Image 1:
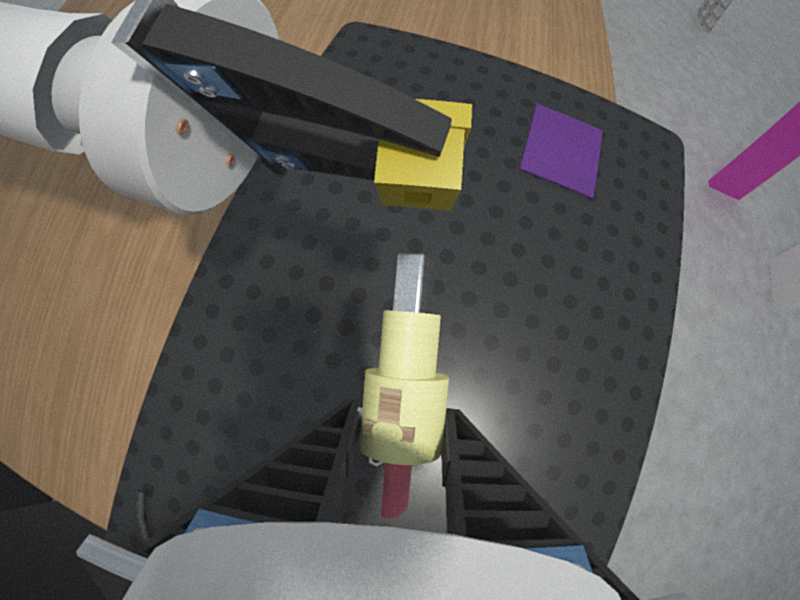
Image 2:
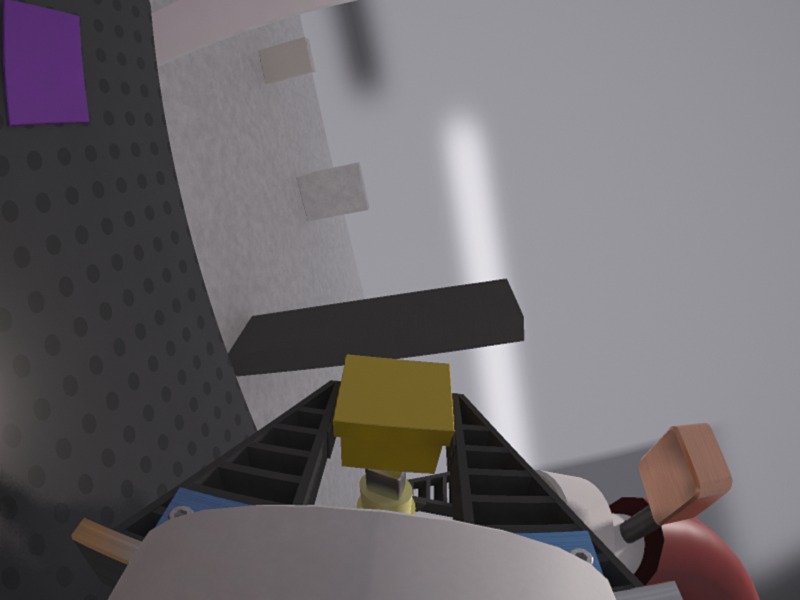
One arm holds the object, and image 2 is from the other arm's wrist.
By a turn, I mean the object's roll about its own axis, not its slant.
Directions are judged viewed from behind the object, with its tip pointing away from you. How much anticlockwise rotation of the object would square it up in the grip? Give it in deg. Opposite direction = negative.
-18

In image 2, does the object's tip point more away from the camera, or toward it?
toward
